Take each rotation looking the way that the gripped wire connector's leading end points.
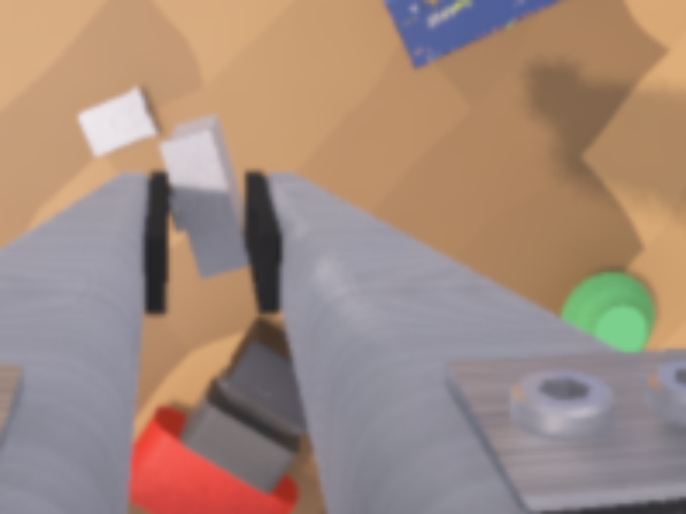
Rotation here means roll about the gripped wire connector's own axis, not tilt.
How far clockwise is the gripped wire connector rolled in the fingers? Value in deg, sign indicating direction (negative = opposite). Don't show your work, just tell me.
-17
